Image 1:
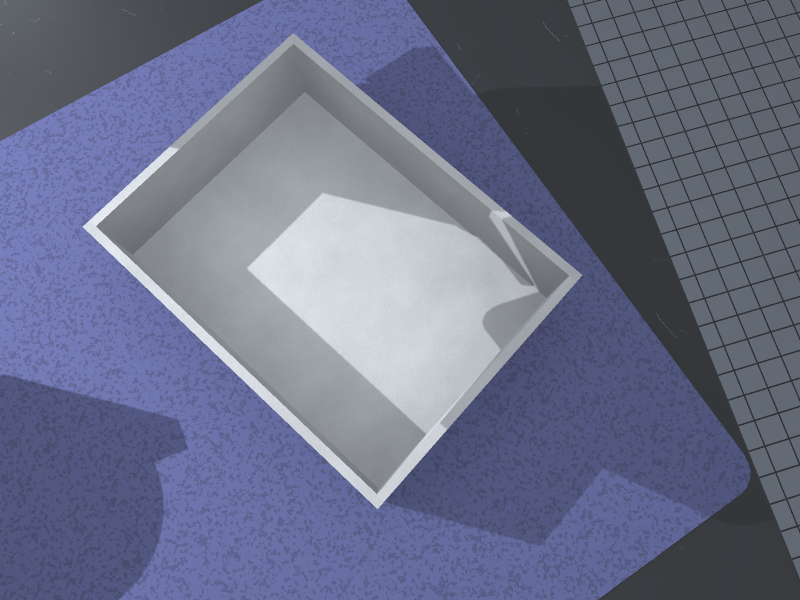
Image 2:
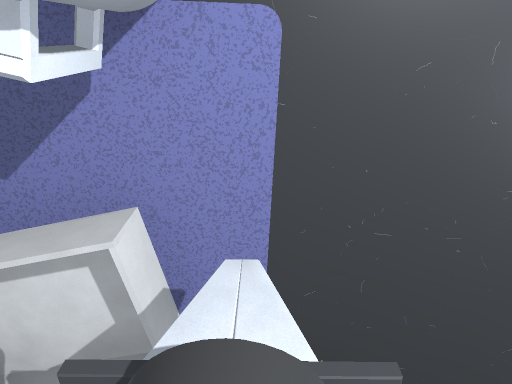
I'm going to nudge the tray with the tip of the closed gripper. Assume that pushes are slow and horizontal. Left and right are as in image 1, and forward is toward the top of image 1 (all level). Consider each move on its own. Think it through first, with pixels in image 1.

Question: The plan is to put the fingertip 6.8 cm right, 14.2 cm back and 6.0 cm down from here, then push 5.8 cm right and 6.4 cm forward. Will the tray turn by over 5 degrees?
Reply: Center of mass: [337, 269]
Path: [140, 431] to [276, 294]
Looking along the push, its line passes 1.4 cm left of the center of mass.
Pushing on the left turns it clockwise.
Answer: Yes

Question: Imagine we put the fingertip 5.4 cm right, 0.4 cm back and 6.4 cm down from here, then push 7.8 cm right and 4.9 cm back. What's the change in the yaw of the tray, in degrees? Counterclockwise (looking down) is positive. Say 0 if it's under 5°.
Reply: Center of mass: [337, 269]
Path: [140, 150] to [291, 244]
The line of the push goes through the center of mass.
That leaves almost no lever to turn it.
Answer: 0
